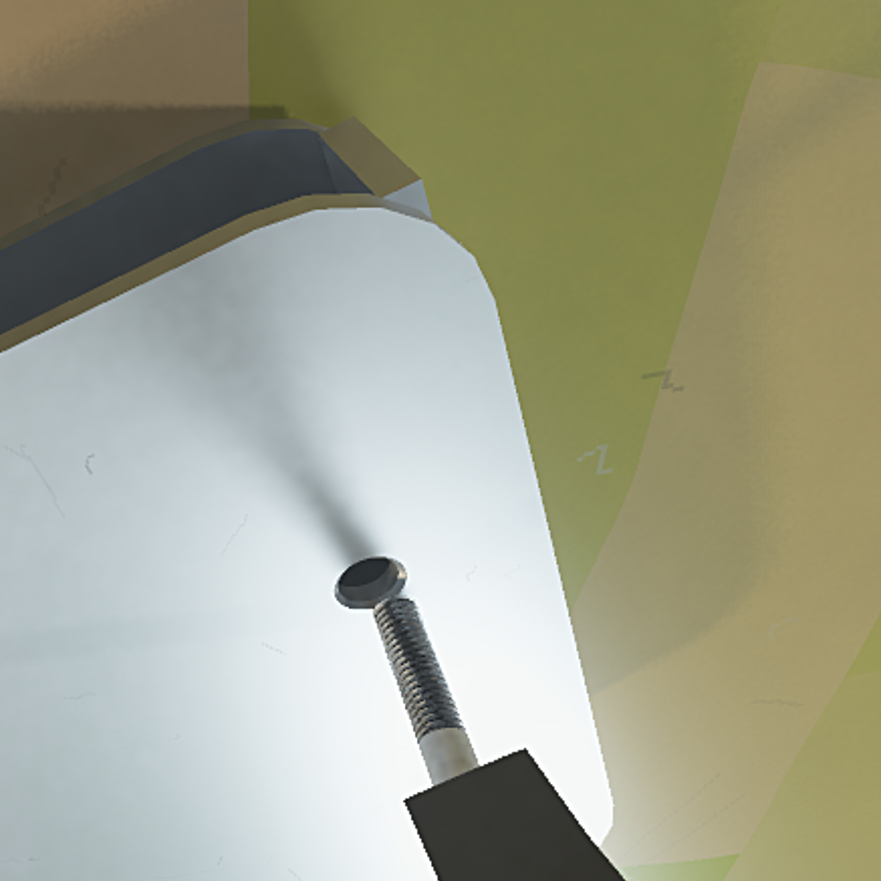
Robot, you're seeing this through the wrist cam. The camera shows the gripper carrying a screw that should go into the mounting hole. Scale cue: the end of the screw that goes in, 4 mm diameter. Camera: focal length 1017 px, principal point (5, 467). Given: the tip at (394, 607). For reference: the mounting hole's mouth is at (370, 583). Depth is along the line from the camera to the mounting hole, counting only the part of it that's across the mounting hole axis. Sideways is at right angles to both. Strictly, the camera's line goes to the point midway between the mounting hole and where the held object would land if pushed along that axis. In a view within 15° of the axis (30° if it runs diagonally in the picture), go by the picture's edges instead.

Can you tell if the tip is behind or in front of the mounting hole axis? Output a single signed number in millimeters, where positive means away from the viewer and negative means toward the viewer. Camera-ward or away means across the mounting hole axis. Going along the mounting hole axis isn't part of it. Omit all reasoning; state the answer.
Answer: 4
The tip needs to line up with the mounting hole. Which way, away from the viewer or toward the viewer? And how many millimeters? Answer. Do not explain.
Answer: Toward, 4 mm
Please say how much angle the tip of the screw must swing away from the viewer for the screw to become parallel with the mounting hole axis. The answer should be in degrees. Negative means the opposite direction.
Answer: 6
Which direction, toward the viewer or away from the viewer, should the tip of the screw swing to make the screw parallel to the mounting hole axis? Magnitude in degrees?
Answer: Away, 6°
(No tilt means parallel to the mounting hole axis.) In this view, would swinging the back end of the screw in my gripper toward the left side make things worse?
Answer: Yes
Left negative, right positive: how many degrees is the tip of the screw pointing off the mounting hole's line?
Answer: 6°
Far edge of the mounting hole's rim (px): (380, 601)
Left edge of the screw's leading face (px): (372, 614)
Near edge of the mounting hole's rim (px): (360, 565)
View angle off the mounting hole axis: 49°
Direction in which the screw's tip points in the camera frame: [-0.03, -0.71, 0.70]
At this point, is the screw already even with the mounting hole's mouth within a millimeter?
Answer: Yes
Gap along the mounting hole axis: 0 mm
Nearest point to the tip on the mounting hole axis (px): (372, 587)
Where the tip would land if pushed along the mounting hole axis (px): (392, 604)
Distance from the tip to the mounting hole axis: 4 mm
